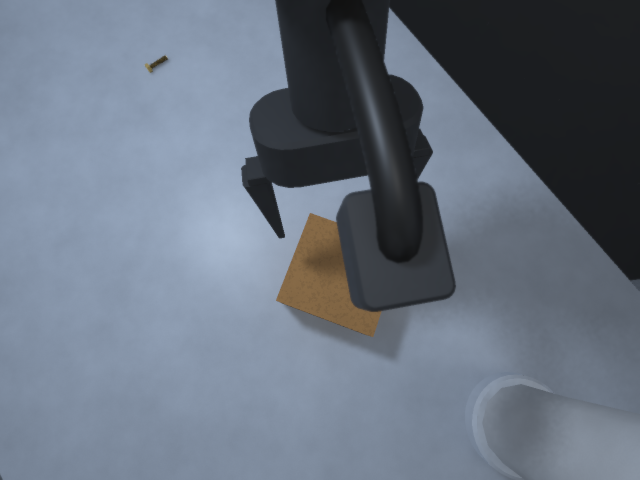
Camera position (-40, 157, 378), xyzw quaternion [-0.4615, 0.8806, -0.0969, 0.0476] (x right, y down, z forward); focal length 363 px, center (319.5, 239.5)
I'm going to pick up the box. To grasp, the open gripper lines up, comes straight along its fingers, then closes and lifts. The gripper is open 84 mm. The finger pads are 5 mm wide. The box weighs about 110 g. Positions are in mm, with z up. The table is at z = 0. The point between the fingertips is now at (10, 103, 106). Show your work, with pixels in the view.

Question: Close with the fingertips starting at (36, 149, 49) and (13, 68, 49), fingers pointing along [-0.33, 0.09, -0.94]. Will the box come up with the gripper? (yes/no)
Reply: Open fingertips: (278, 245) and (363, 217)
Their height above the table: 49 mm
Way in: clear.
The fingers overlap it by 15 mm from their tips.
They meet a corner or a slope.
That's too steep for friction to hold.
Answer: no
